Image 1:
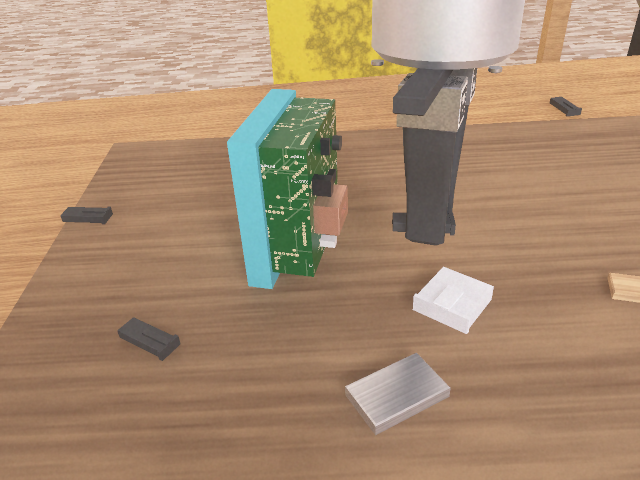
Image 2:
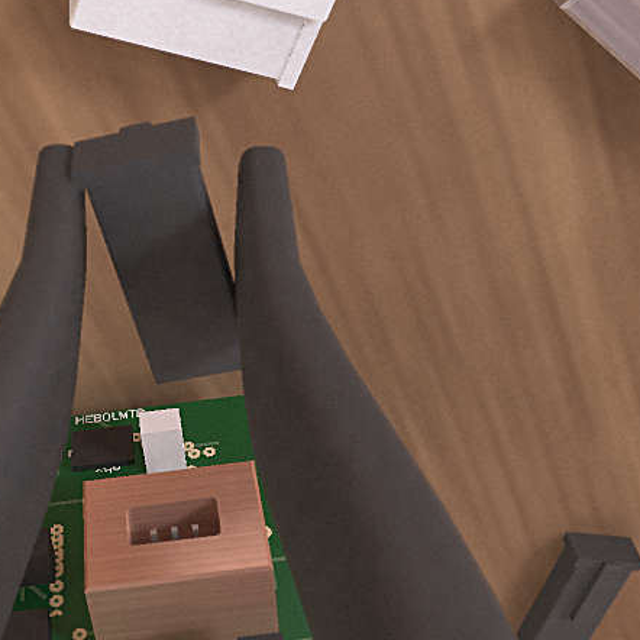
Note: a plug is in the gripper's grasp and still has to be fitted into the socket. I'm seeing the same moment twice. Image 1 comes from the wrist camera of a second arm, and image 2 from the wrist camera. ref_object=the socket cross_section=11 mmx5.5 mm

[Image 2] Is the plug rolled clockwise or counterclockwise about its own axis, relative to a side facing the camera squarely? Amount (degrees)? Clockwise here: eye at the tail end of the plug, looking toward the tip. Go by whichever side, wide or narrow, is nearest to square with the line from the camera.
11 degrees clockwise
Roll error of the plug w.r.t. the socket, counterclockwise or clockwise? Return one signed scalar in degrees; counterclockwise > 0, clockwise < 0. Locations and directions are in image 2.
-4
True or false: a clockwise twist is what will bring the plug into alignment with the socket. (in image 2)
False
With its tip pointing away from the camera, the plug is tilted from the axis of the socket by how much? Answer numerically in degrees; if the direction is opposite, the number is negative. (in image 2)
-1
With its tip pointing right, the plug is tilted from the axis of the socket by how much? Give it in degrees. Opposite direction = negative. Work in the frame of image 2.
8
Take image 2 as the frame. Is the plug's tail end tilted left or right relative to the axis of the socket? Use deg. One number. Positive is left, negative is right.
8
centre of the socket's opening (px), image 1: (343, 210)
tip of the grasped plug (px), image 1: (392, 221)
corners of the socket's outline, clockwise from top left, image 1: (345, 199), (345, 209), (341, 221), (341, 211)
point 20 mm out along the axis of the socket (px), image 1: (384, 214)
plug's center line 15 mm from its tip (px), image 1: (424, 222)
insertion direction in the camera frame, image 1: [-0.97, -0.10, 0.22]
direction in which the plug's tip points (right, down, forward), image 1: [-1.00, -0.04, 0.09]
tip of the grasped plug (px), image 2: (204, 361)
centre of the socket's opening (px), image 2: (172, 521)
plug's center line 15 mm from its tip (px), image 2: (168, 253)
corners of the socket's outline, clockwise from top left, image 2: (125, 508), (216, 496), (221, 534), (127, 546)
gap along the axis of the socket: 25 mm
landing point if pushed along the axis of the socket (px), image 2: (223, 515)
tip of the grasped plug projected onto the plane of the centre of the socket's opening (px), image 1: (341, 216)
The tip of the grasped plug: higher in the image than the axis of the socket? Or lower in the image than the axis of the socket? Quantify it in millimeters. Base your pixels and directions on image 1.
3 mm lower
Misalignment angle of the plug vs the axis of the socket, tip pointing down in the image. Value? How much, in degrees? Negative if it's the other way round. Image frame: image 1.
3
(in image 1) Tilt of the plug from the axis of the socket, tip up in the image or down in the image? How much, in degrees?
3 degrees down
